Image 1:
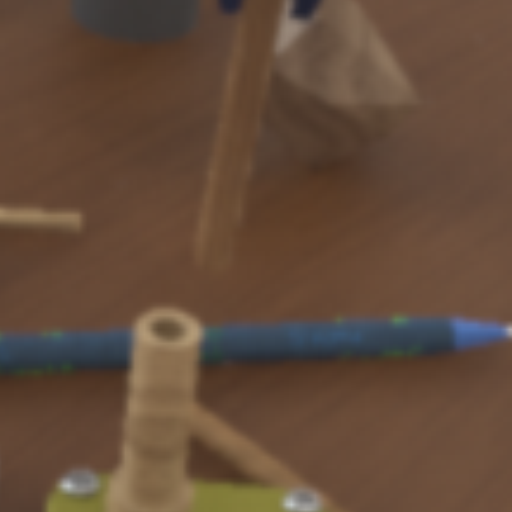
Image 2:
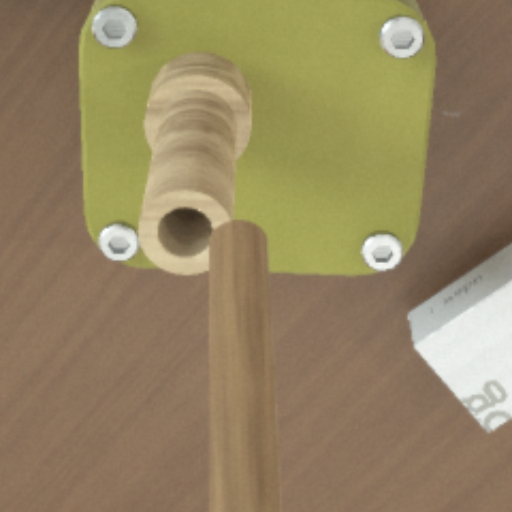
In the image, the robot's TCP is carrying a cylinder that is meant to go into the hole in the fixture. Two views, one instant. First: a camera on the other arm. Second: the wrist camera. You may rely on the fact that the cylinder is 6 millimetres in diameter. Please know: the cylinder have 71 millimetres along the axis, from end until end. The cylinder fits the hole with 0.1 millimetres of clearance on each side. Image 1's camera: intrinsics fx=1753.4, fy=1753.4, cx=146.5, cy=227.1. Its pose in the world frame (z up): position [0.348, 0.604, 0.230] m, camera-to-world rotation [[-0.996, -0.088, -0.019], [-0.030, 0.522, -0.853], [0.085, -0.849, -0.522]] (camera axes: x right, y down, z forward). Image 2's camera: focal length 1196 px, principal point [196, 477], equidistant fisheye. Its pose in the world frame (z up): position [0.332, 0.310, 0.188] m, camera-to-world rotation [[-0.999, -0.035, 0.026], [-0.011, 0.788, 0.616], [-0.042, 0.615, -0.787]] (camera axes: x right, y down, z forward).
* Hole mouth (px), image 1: [168, 328]
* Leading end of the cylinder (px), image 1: [212, 258]
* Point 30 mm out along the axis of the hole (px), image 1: [186, 168]
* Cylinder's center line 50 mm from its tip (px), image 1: [261, 12]
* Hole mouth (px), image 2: [185, 233]
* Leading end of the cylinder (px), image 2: [238, 242]
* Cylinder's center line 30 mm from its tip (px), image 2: [244, 470]
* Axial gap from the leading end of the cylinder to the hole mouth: 11.3 mm
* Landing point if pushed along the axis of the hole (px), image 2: [239, 196]
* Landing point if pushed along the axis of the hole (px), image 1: [205, 315]

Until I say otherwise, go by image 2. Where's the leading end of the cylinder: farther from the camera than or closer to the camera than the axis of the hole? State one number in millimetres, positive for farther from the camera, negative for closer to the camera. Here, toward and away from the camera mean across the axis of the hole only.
-5.0

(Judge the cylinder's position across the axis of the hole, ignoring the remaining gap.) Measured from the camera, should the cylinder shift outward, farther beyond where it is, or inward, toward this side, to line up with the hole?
Outward

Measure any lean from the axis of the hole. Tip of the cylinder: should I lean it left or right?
Right.

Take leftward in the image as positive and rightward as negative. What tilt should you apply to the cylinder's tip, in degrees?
-3°

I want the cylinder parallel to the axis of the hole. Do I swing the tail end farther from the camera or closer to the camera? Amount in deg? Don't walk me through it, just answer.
Closer, 13 degrees

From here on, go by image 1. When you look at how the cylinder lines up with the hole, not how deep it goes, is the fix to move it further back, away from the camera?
No
